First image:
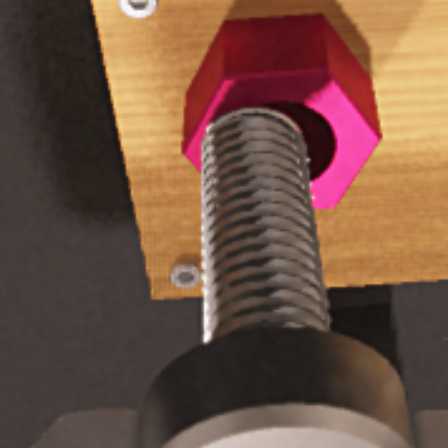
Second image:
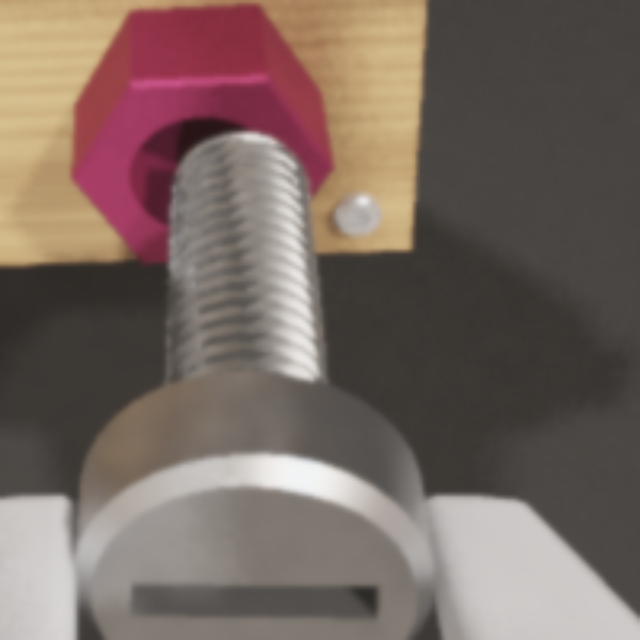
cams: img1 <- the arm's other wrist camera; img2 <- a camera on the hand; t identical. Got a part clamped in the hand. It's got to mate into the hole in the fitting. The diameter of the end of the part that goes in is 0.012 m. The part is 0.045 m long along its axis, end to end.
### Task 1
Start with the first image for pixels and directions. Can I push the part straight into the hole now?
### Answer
Not yet. Swing the part's back end 2° to the left and 2° nearer to the camera, pivoting on its tip. Move the part 3.3 mm to the right and 0.7 mm further from the camera. Then slide it straight in.
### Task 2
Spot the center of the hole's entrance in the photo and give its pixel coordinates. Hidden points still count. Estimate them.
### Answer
(281, 147)
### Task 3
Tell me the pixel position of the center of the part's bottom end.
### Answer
(252, 145)
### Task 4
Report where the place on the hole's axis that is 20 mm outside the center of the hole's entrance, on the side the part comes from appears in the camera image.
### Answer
(287, 269)
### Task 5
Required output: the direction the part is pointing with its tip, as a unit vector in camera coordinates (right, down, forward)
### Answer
[-0.07, -0.66, 0.75]
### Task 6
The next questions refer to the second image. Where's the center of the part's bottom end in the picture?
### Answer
(240, 185)
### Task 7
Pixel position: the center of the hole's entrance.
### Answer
(202, 176)
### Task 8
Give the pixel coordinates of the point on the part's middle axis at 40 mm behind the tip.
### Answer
(250, 536)
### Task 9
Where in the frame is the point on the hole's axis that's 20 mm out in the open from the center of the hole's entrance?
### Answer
(211, 334)
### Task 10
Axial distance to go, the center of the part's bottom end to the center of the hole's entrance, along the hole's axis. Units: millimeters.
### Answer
0.5 mm
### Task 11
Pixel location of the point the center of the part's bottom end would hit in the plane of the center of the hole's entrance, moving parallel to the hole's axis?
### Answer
(239, 182)
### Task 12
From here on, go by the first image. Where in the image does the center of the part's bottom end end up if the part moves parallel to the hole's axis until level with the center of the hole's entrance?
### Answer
(252, 143)
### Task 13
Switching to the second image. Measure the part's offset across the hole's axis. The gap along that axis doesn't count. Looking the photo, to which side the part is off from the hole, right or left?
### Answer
Right
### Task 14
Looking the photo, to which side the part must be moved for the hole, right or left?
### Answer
Left
